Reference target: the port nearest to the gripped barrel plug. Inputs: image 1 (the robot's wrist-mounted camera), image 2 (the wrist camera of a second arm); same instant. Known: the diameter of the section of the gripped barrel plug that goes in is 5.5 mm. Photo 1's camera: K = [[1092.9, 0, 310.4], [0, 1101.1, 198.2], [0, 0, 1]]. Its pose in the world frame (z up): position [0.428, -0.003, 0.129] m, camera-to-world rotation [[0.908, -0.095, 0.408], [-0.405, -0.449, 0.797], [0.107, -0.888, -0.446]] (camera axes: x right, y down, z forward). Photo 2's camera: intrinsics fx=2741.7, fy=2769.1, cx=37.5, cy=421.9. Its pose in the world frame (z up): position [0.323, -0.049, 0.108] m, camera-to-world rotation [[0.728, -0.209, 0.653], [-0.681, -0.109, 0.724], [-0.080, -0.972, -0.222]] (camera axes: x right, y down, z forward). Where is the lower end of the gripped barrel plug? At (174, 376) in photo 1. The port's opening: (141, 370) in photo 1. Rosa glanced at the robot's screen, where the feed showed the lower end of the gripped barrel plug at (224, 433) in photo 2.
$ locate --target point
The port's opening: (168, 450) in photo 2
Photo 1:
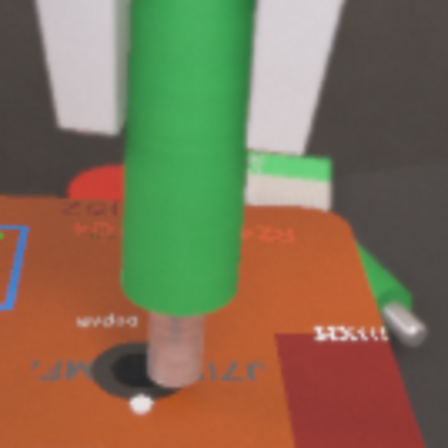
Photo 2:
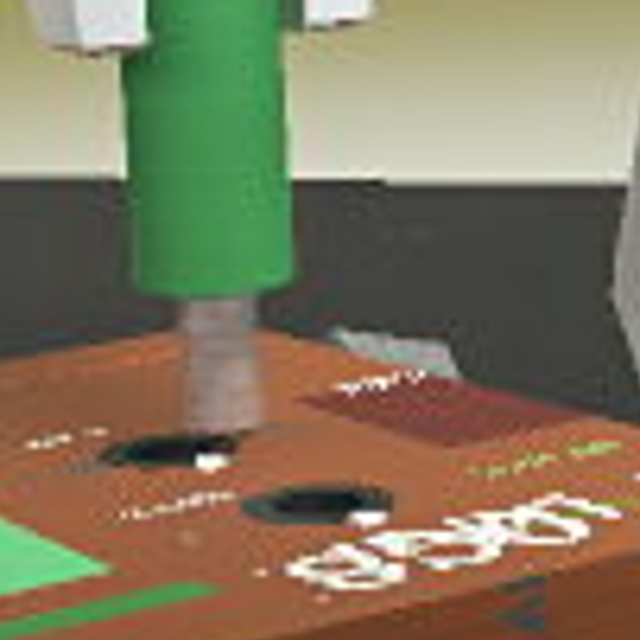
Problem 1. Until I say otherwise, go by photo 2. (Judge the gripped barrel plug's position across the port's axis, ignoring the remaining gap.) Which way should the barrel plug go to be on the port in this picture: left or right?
left
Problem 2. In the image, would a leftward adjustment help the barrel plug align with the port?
Yes
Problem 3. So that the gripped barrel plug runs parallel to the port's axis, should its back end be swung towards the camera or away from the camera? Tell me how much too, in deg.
0.7 degrees away
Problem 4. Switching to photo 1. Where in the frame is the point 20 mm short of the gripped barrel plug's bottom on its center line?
(184, 200)
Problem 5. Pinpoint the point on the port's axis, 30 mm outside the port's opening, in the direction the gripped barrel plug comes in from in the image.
(153, 96)
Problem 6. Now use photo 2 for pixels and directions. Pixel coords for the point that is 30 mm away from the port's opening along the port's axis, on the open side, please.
(138, 24)
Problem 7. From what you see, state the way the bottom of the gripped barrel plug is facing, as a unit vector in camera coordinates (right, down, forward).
[0.08, 0.97, 0.23]
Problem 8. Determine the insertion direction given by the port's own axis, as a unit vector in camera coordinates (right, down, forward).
[0.08, 0.97, 0.22]
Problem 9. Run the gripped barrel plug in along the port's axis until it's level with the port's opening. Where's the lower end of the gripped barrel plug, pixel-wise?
(225, 449)
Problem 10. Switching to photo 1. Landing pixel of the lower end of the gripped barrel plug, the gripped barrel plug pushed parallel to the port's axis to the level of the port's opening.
(173, 385)
